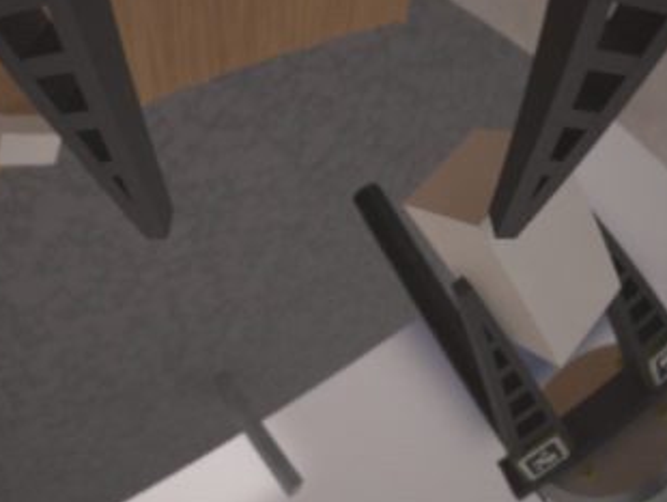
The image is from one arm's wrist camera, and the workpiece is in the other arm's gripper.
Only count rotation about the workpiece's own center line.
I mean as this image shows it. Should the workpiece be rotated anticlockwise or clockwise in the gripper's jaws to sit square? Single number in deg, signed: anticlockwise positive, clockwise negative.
-17.5
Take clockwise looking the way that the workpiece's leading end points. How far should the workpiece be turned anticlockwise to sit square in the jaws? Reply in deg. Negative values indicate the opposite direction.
+17.5
